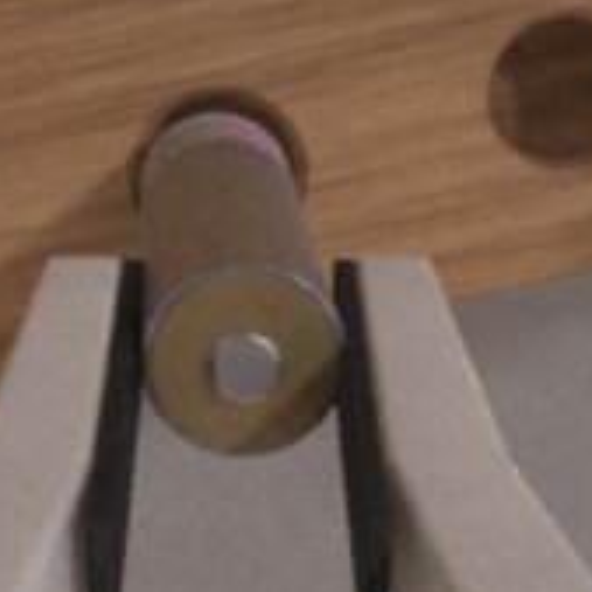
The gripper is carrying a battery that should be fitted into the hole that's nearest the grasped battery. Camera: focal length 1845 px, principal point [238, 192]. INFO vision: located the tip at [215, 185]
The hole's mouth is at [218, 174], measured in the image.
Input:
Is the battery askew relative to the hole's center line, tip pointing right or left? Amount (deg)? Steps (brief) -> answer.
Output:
Tip at [215, 185]
50 mm back along its center line: [245, 363]
If it were straight, that would be at [235, 394]
The difference has a component of 12.2 px right
At about 14.38 px/mm, that's 12.2 / 14.38 = 0.8 mm
Its rear end leans asin(0.8 / 50) = 1° that way, so its tip points left
Answer: Left, 1°
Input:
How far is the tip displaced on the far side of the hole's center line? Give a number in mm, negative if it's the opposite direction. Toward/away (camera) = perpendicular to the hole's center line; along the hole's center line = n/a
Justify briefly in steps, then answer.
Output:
Tip at [215, 185], hole at [218, 174]
Gap along the axis ≈ 1.7 mm
Pushed straight in, it lands at [215, 180]
Its miss has a component of 5.7 px away from the camera
Scale that way ≈ 9.93 px/mm
Offset = 5.7 / 9.93 = 0.6 mm
Answer: +0.6
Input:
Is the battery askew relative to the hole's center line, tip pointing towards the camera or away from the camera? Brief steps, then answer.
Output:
Tip at [215, 185]
50 mm back along its center line: [245, 363]
If it were straight, that would be at [235, 394]
The difference has a component of 29.6 px towards the camera
At about 13.3 px/mm, that's 29.6 / 13.3 = 2.2 mm
Its rear end leans asin(2.2 / 50) = 3° that way, so its tip points away from the camera
Answer: Away
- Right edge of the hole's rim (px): [296, 166]
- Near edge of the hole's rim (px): [211, 98]
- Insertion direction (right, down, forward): [-0.04, -0.30, 0.95]
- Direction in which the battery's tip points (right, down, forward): [-0.05, -0.25, 0.97]
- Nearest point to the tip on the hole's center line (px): [219, 179]
